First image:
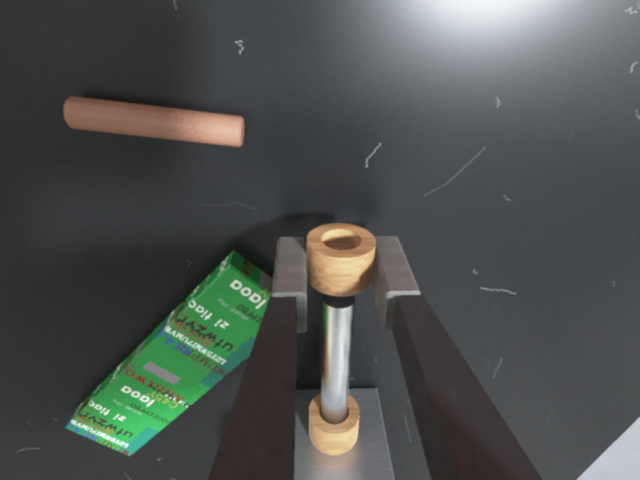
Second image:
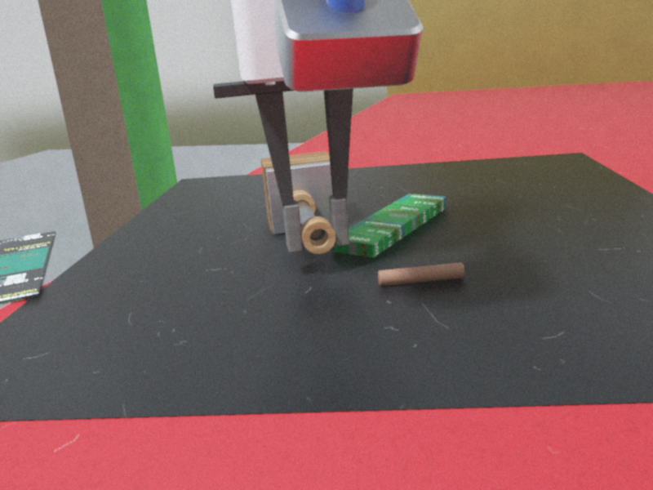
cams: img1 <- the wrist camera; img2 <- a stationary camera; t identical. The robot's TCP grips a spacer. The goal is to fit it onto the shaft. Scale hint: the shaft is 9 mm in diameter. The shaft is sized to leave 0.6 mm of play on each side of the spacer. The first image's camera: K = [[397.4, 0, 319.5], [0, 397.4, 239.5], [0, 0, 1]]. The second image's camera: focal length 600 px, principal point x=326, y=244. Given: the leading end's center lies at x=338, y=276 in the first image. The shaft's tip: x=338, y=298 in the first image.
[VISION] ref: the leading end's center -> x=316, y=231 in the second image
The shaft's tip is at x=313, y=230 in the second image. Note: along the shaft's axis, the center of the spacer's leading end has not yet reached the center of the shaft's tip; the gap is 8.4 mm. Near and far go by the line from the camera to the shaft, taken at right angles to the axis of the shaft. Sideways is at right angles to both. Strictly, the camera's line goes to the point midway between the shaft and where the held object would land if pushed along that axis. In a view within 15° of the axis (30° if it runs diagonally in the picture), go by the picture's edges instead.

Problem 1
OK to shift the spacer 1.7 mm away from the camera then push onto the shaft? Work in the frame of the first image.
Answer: Yes. It's already straight, so go ahead.
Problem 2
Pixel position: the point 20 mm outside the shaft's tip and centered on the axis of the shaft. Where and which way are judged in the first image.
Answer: x=341, y=235
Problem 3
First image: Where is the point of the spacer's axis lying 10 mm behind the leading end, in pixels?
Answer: x=340, y=244
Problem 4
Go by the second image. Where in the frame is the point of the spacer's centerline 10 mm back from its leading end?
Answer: x=318, y=237
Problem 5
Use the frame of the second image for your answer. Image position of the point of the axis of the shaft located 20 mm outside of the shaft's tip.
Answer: x=319, y=241
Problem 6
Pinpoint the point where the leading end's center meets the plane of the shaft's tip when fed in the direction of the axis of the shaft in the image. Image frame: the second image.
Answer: x=313, y=227
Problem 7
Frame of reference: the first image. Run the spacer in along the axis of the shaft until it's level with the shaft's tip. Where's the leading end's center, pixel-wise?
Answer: x=337, y=301
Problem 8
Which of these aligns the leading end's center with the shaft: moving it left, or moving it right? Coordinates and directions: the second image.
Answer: Left
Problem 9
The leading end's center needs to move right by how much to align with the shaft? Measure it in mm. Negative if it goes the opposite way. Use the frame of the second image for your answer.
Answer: -1.0
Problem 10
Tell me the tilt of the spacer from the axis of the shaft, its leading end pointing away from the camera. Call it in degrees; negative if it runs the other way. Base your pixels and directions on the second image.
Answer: 1
